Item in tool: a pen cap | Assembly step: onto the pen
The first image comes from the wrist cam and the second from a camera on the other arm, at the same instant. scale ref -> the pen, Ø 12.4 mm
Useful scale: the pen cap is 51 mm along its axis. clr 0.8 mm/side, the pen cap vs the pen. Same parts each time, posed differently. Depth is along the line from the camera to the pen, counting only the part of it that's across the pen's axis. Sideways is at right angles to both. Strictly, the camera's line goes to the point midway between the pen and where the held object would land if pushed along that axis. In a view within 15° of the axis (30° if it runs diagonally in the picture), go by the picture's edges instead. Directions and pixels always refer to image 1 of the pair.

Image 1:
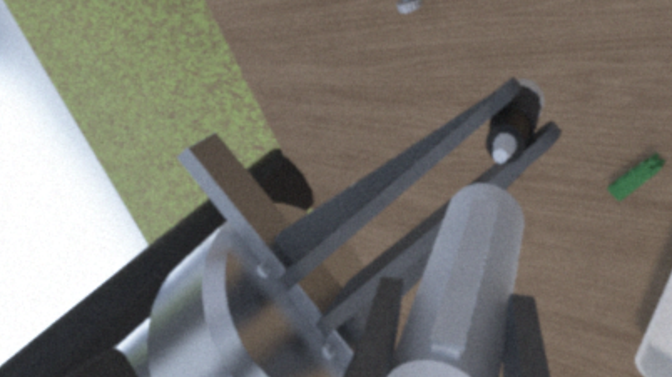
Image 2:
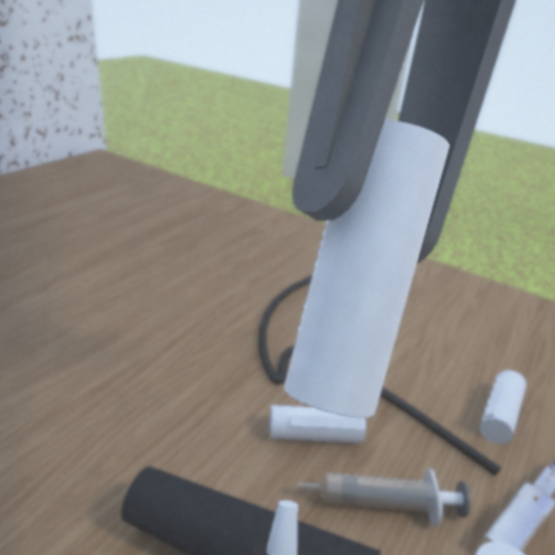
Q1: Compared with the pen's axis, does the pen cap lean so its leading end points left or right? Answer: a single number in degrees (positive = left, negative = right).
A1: 3
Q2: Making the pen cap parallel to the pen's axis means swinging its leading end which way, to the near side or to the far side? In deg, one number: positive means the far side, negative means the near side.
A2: 8
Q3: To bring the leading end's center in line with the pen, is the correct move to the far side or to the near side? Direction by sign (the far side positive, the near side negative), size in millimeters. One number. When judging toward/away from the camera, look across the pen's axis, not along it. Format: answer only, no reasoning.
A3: -6.4
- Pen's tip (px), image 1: [500, 156]
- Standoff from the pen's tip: 22.2 mm

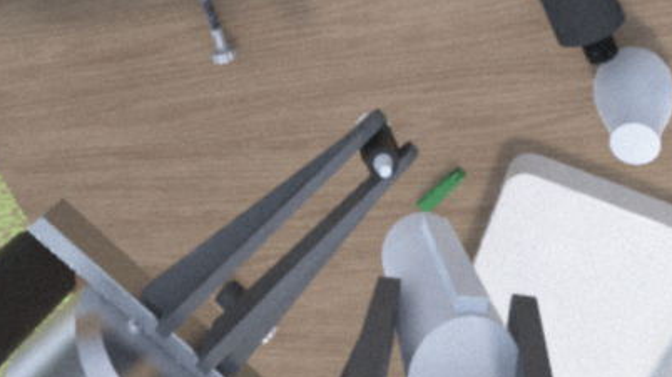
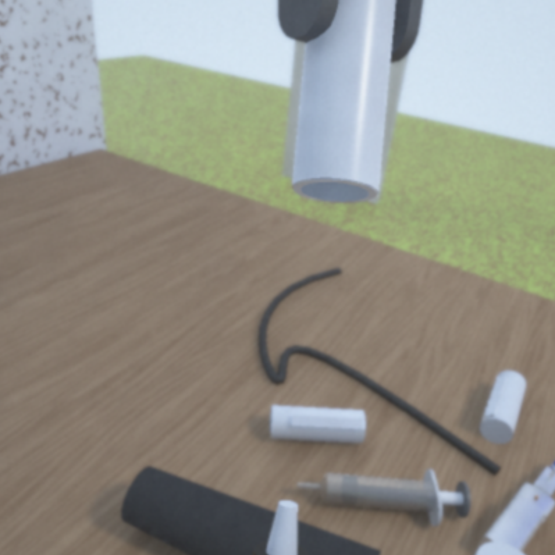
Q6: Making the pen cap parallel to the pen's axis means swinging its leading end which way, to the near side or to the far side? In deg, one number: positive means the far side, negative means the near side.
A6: -3
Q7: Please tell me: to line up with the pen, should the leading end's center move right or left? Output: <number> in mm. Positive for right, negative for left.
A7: -2.5
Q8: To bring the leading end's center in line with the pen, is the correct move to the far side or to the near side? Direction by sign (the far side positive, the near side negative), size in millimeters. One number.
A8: 0.1
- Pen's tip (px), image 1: [385, 171]
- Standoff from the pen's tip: 63.7 mm

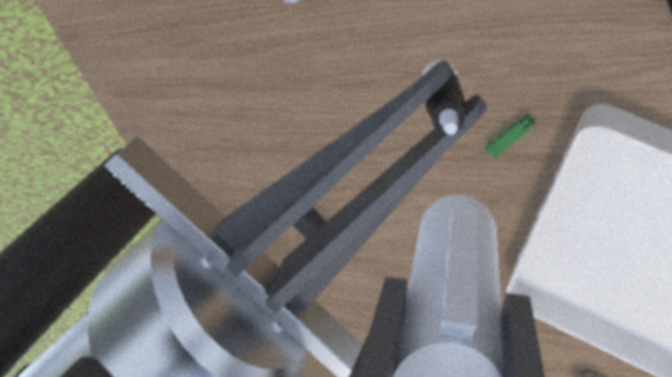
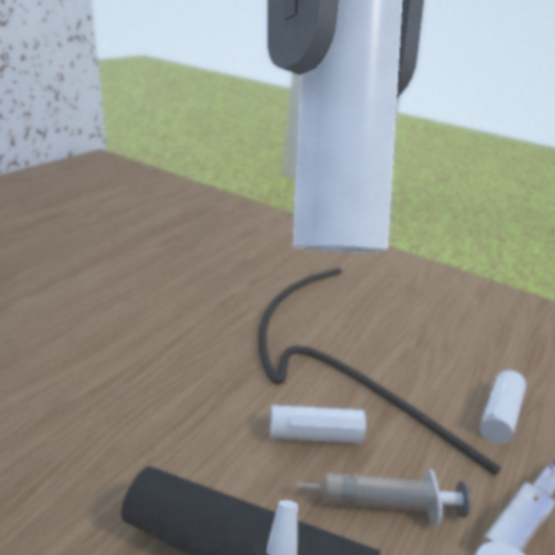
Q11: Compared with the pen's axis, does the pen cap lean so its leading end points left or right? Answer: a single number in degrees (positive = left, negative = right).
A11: -7
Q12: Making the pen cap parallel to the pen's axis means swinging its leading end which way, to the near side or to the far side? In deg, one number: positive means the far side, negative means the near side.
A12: -2
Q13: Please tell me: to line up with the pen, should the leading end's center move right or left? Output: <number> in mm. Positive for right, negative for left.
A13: 3.5
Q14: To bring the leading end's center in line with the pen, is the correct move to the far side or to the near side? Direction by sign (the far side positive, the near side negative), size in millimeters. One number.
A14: -5.7
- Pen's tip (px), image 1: [451, 128]
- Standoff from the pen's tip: 51.1 mm

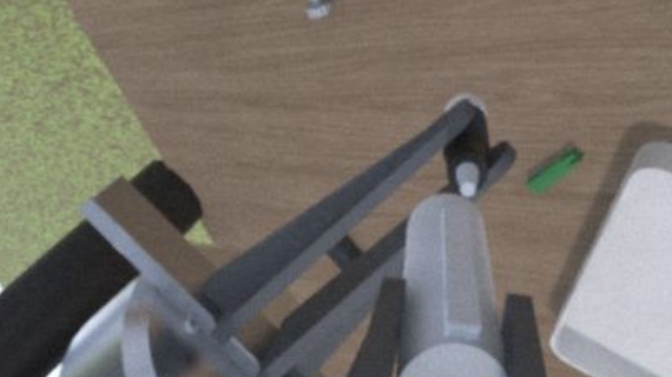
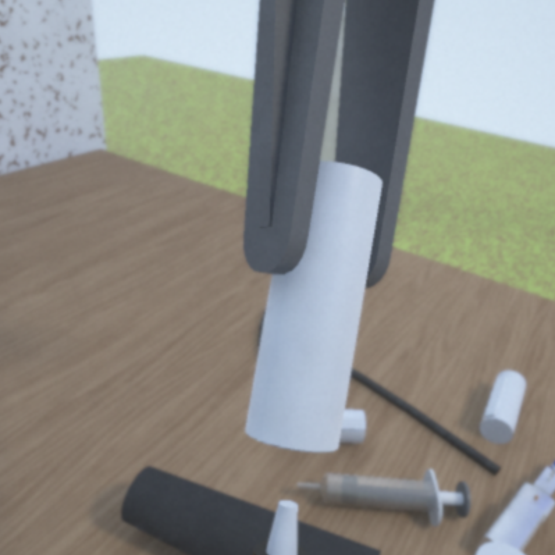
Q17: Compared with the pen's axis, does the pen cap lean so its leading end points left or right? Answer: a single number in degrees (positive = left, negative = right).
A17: 2
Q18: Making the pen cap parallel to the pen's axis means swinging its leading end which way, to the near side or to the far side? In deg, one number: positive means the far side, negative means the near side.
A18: 0
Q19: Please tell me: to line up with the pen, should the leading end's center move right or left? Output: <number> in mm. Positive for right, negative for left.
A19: 5.3
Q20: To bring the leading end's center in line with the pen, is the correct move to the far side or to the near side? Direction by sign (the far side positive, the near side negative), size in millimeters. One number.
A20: -3.2
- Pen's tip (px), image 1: [467, 189]
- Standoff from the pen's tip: 14.2 mm

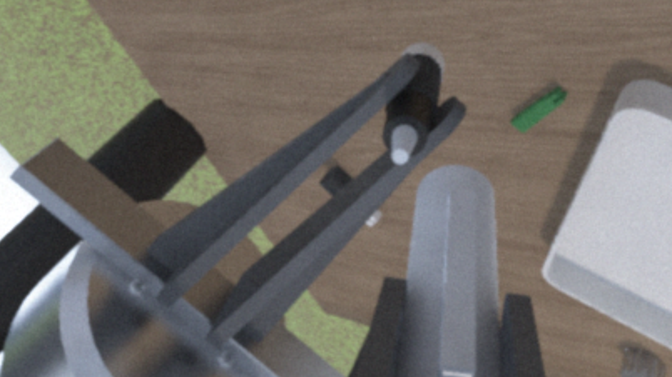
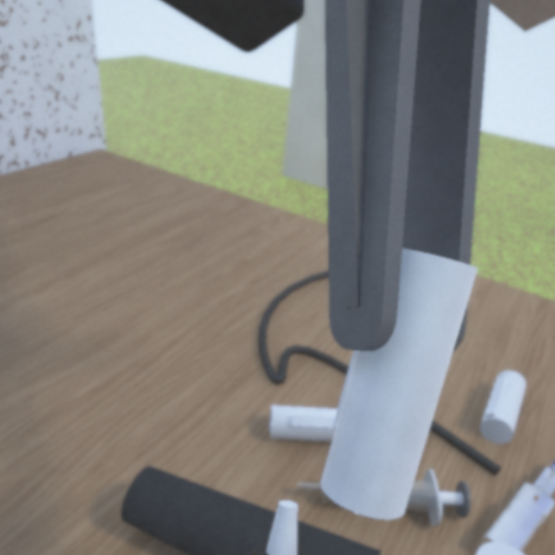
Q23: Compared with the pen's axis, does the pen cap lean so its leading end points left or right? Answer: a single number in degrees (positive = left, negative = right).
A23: 2
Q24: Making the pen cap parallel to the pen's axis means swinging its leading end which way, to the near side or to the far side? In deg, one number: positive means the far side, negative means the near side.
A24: 9
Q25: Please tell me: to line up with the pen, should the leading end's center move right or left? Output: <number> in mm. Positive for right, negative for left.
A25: -14.0
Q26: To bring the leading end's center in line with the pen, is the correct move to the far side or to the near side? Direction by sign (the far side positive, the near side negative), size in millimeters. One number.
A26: -6.4
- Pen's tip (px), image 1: [400, 156]
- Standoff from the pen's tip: 2.4 mm
